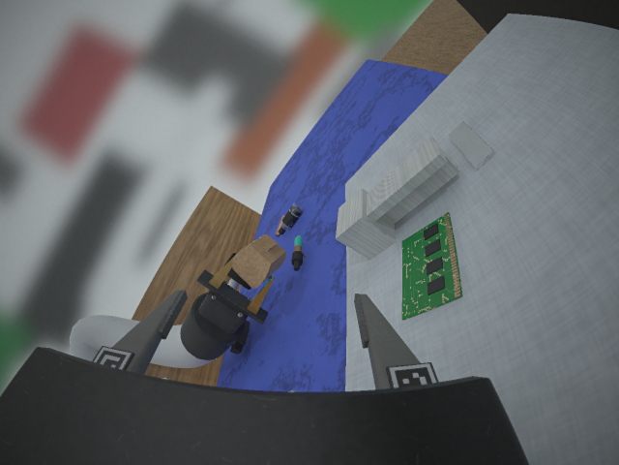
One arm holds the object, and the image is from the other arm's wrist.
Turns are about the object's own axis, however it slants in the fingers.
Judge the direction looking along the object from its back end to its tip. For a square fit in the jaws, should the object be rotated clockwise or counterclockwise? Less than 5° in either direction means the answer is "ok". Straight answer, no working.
clockwise
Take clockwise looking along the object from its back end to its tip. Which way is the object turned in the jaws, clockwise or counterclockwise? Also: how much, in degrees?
14° counterclockwise
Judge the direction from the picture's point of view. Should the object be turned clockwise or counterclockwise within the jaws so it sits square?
counterclockwise
